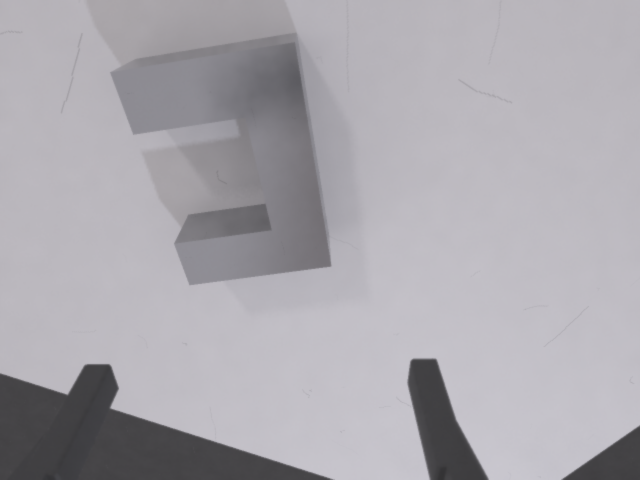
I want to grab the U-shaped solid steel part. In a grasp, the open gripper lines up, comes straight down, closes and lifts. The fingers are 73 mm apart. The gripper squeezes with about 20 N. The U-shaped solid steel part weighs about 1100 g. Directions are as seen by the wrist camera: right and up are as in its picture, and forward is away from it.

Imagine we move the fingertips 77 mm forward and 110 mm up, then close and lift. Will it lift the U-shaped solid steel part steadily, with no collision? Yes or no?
No
